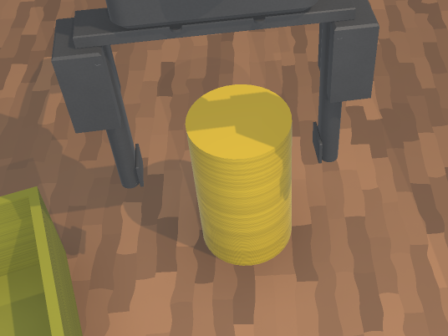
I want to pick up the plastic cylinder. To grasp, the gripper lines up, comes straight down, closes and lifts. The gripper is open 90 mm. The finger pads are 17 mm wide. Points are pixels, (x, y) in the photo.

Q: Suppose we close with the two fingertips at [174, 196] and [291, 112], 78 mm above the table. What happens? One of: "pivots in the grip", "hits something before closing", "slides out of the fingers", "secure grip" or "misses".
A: secure grip
